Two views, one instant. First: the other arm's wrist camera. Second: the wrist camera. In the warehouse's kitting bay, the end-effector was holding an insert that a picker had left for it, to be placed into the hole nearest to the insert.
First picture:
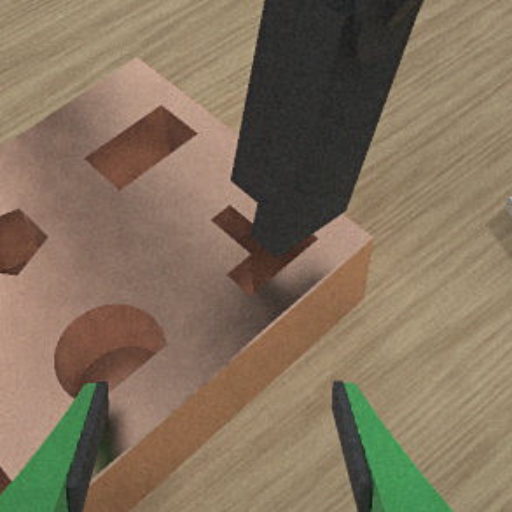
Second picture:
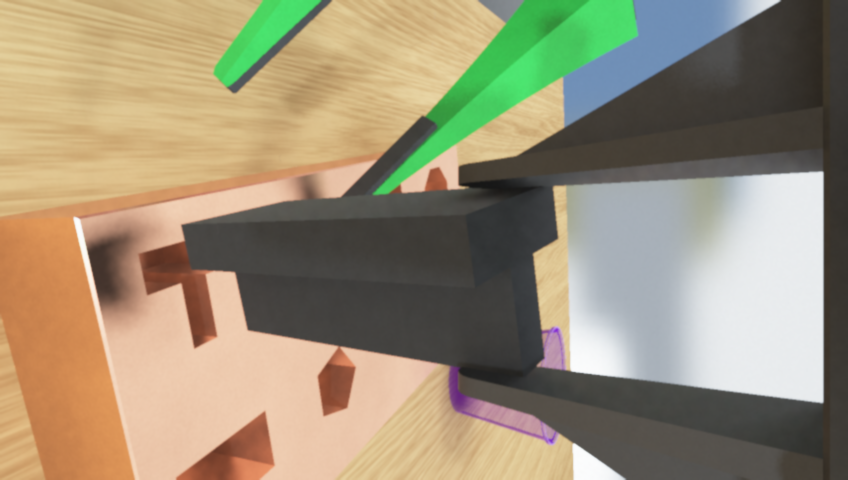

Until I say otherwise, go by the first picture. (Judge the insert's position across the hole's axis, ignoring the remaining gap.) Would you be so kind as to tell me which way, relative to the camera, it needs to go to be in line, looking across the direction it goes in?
Away from the camera
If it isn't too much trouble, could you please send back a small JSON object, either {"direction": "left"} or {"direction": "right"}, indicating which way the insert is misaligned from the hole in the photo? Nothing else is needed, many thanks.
{"direction": "right"}
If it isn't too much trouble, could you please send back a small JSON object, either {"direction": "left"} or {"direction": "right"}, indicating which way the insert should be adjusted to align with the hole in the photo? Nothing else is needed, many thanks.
{"direction": "left"}
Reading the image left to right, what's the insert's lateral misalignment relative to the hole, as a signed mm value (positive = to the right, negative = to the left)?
+6.5 mm
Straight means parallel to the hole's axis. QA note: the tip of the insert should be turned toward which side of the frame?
Right
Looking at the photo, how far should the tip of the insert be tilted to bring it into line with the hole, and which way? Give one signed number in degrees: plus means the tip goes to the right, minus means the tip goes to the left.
11°
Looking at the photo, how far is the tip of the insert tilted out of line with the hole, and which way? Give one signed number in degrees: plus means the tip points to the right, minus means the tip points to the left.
-11°
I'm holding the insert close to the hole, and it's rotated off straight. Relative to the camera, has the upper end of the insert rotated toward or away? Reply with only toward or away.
away
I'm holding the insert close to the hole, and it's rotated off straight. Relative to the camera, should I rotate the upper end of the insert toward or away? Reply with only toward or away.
toward
